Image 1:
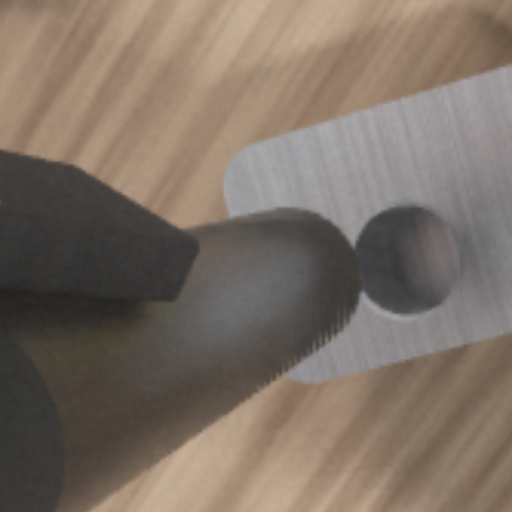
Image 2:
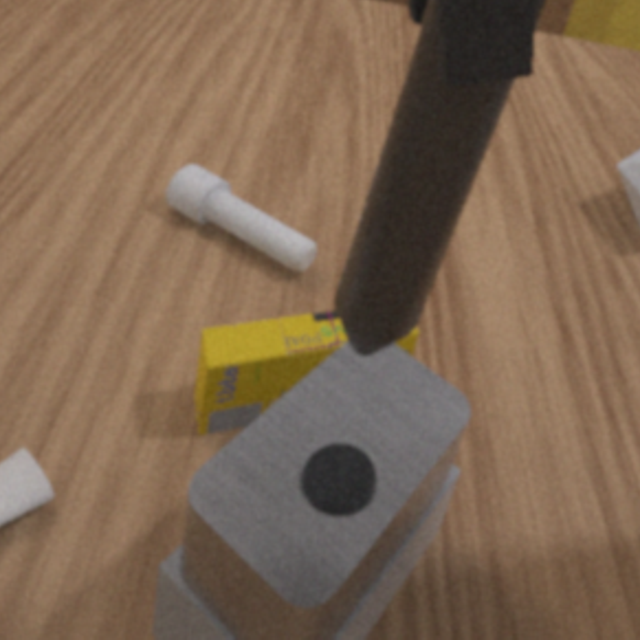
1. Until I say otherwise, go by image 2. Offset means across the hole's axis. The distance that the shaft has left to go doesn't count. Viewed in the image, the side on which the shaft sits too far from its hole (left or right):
Left
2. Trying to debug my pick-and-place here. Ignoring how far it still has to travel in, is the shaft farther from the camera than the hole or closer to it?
Closer
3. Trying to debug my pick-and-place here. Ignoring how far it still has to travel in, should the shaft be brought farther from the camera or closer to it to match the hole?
Farther
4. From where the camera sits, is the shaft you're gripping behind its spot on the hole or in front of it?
In front
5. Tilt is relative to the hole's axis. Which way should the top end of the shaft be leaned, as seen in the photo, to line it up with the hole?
Left
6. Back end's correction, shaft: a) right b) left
b
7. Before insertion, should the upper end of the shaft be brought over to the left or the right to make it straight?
left
